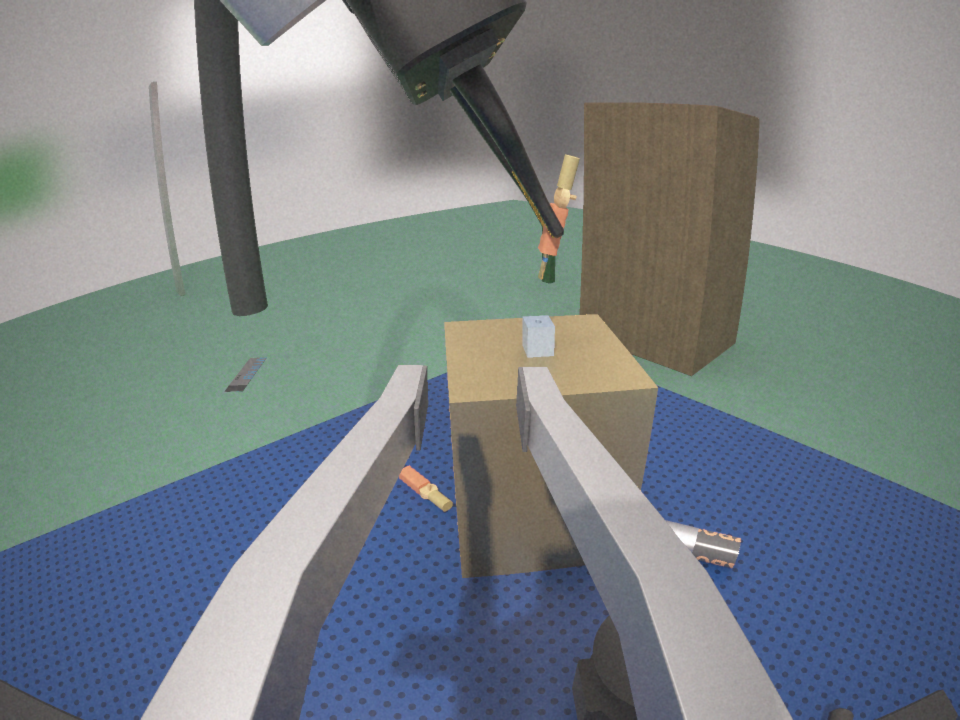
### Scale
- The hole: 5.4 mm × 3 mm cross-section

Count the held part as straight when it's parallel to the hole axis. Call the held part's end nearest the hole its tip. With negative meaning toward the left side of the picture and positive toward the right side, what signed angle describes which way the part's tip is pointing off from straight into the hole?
-14°
